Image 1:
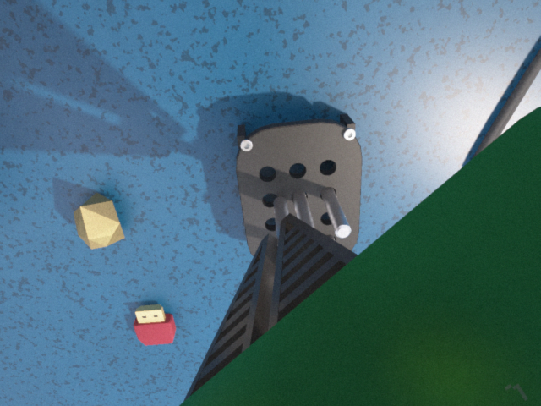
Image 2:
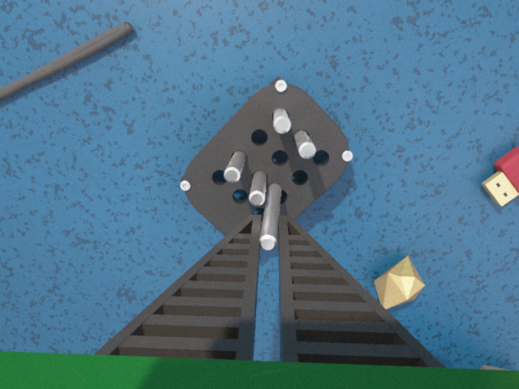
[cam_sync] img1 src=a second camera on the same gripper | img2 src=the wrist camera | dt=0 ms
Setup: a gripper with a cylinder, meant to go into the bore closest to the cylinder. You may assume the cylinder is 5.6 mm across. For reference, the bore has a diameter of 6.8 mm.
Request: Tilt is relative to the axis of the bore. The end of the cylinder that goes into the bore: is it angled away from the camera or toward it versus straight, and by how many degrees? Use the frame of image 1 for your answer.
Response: Away from the camera, 5°
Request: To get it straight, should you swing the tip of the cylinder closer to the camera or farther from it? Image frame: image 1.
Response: closer
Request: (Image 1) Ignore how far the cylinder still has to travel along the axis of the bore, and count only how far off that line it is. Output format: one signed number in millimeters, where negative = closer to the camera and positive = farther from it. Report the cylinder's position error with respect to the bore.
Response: 1.2
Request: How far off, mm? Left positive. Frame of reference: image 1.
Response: -3.9 mm
